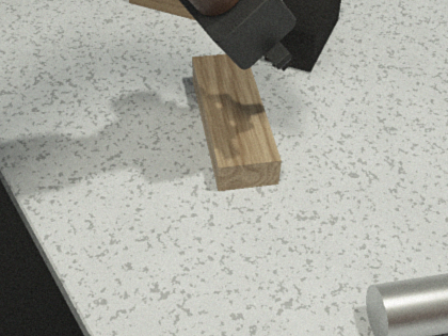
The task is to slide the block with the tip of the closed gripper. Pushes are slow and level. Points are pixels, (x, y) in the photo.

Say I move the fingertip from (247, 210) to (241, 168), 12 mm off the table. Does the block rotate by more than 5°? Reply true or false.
false
